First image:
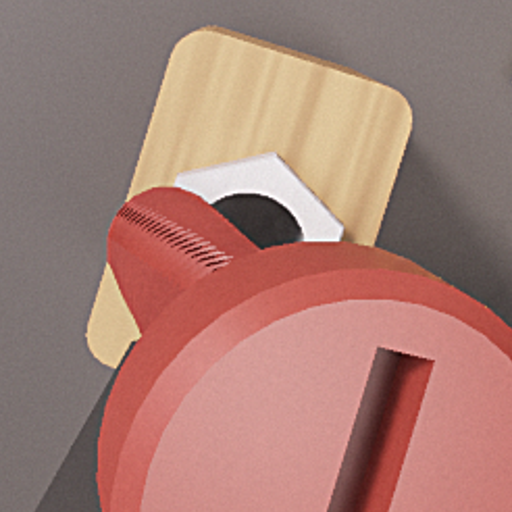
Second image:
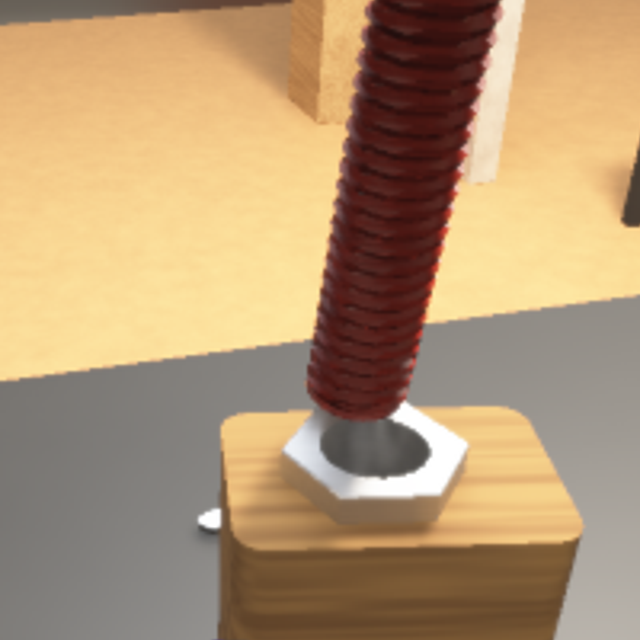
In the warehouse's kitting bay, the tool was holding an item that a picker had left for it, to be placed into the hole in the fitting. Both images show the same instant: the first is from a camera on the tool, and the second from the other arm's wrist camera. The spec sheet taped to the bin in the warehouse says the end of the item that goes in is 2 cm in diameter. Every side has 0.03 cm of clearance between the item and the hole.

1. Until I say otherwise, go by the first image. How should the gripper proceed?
Tilt the item's rear end 10 deg left, pivoting on its tip. Move the item 13.5 mm right and 2.5 mm down in the image. Then guide it straight in.

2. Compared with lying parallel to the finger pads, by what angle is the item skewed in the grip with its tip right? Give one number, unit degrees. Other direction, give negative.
-12
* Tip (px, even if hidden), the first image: (165, 242)
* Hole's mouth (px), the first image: (246, 251)
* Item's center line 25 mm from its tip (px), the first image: (186, 271)
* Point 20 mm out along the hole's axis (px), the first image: (247, 274)
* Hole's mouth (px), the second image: (375, 446)
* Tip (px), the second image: (355, 390)
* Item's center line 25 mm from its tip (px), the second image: (377, 282)
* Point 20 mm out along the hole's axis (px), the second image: (386, 351)
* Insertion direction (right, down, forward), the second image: [0.02, 0.81, 0.58]
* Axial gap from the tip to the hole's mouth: 4.0 mm
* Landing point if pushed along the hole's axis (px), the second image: (353, 407)
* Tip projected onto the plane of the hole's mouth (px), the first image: (166, 238)
